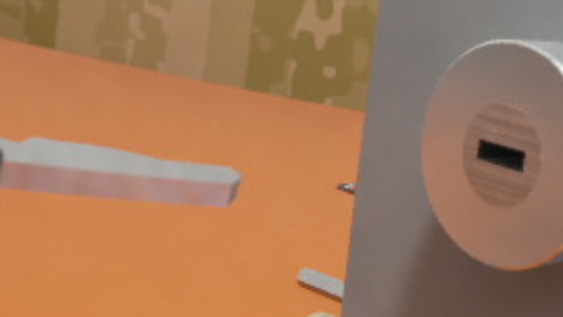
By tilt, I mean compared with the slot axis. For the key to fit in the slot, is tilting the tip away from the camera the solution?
No
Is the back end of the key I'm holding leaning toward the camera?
Yes.
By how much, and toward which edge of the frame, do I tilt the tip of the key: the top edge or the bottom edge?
6.3° toward the top edge
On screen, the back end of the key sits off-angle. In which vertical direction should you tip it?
Down
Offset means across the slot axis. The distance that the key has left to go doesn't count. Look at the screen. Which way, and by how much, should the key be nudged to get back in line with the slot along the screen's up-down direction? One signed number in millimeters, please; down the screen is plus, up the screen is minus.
-1.3 mm
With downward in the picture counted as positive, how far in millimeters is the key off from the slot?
+1.3 mm
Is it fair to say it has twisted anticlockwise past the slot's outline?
No
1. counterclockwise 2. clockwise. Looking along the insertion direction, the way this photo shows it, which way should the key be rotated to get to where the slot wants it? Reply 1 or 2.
1
